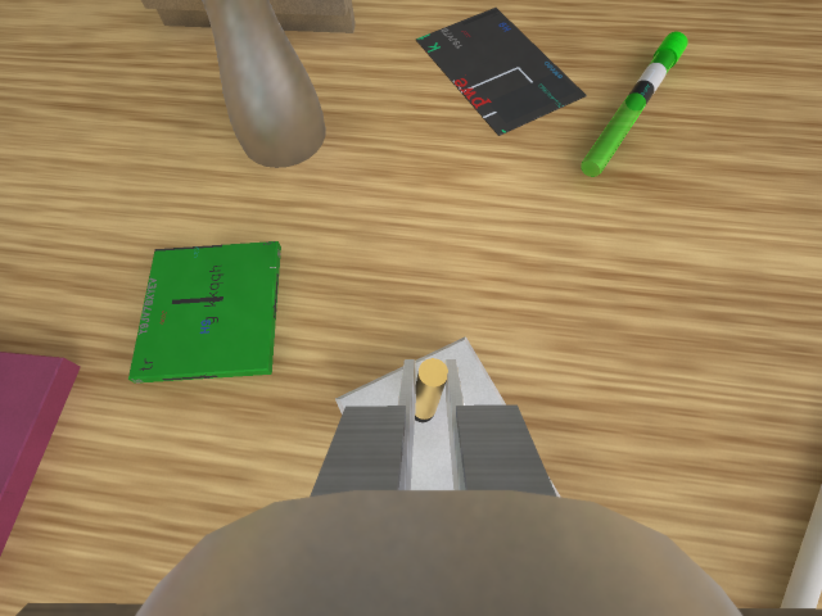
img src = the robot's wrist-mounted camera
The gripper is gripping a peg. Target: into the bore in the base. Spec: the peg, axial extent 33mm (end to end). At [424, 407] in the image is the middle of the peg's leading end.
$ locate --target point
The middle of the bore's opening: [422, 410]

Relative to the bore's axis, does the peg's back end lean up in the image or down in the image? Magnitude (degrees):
up, 1 degree

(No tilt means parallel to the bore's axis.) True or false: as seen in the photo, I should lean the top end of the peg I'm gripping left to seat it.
True

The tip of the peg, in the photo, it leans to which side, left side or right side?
left

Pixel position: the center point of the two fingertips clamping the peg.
[430, 379]

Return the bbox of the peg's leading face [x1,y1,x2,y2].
[411, 395, 436, 419]

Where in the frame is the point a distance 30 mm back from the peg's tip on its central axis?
[432, 376]

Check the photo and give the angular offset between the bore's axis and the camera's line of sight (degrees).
15 degrees

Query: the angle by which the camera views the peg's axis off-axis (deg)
17 degrees

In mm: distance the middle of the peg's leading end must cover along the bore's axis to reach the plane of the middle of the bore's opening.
Unclear when looking along the axis: probably 1 to 20 mm. A side view would settle it.

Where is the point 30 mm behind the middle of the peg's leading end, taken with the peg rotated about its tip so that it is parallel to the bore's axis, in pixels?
[422, 378]

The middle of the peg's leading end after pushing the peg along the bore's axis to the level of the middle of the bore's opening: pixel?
[424, 410]
